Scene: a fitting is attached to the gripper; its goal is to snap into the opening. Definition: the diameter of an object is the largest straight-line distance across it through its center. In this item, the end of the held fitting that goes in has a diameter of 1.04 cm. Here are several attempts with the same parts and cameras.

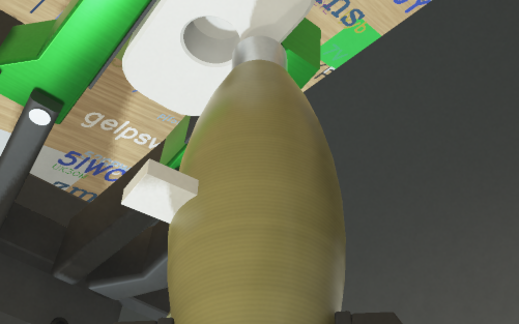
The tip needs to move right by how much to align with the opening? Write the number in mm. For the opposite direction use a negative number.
-9.5

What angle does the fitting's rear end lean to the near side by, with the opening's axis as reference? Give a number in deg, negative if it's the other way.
1.5

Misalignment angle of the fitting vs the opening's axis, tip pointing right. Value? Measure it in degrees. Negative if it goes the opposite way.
-5.8

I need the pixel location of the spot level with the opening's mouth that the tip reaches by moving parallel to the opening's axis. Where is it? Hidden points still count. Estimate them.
(260, 50)

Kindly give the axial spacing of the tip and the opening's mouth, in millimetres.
2.1 mm

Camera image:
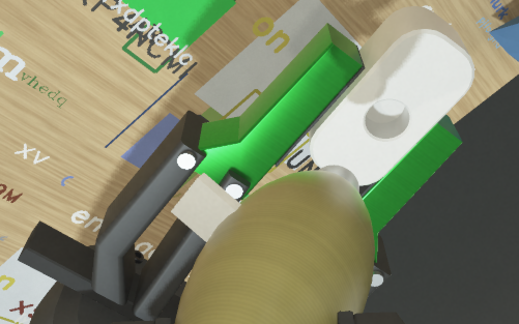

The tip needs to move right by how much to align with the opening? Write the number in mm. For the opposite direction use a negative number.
14.2

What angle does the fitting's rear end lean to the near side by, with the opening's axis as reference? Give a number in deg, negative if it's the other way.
18.0

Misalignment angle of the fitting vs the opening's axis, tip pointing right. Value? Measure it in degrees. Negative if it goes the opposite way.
10.8

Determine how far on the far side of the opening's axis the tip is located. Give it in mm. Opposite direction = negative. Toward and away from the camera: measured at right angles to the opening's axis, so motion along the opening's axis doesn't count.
-3.3

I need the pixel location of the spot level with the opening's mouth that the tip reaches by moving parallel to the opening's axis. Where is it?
(328, 119)

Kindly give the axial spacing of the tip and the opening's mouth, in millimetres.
29.5 mm

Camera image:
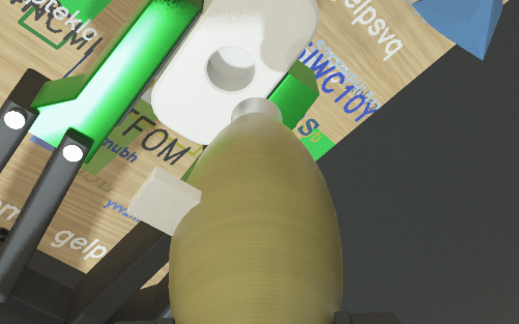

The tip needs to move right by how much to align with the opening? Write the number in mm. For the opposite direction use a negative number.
-6.0

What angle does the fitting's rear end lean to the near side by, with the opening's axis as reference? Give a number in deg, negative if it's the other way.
0.8

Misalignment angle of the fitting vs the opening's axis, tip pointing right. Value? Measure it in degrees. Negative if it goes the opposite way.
-0.4

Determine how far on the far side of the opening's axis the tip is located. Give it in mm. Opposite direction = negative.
0.9

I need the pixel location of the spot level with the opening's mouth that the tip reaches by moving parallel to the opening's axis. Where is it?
(257, 75)

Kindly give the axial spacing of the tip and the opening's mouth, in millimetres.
20.1 mm
